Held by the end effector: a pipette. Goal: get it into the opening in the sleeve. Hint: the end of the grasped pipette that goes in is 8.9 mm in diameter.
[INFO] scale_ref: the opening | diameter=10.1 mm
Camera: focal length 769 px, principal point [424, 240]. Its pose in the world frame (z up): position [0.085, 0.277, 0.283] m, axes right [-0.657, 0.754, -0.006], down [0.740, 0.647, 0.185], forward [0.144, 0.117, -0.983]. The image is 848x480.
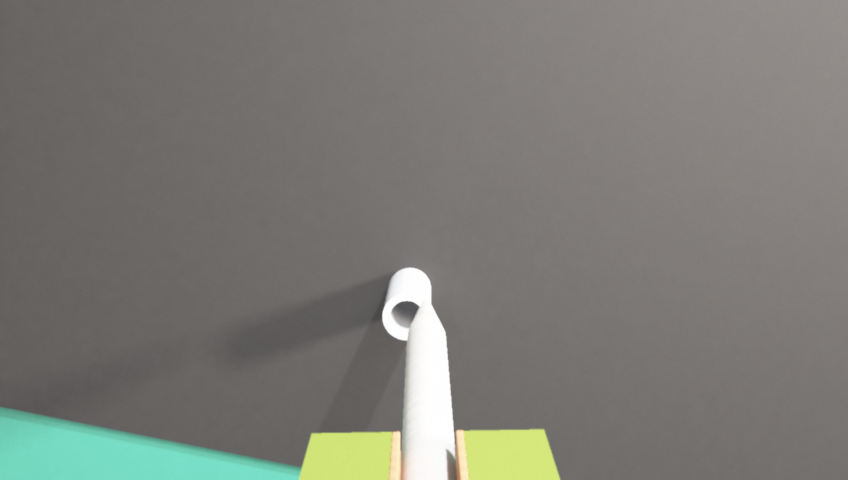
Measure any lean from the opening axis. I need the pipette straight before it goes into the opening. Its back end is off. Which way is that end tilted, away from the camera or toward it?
Away from the camera.
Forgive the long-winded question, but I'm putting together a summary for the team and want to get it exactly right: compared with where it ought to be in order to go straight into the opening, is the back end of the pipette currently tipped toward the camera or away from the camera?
Away
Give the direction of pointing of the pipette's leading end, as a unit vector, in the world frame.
[-0.04, -0.05, -1.00]
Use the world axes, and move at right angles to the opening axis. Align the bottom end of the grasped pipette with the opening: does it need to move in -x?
no
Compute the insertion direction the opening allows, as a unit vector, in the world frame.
[0.00, 0.00, -1.00]
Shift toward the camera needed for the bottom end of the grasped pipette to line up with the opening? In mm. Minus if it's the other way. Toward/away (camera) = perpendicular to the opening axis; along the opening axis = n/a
-7.7
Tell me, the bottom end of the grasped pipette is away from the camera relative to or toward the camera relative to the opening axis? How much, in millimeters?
toward, 7.7 mm
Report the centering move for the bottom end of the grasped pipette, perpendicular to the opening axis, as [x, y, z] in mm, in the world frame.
[9.2, 0.7, 0.0]
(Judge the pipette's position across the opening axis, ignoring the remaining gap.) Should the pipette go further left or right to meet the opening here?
left
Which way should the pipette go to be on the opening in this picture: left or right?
left
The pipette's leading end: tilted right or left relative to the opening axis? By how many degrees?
left, 0.8 deg
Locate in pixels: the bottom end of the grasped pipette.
[425, 301]
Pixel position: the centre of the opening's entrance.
[406, 317]
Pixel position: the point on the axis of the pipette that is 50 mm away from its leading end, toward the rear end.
[426, 378]
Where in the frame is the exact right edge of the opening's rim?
[424, 318]
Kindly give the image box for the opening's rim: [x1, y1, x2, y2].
[389, 300, 424, 333]
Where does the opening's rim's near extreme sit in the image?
[407, 300]
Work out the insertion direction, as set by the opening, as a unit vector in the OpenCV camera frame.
[0.01, -0.19, 0.98]
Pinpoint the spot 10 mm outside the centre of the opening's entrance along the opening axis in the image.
[405, 327]
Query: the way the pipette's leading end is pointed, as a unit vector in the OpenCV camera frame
[0.00, -0.24, 0.97]
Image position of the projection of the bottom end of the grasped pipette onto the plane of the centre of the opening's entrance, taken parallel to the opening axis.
[425, 292]
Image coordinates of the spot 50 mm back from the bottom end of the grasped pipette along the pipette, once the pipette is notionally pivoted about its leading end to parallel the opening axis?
[424, 364]
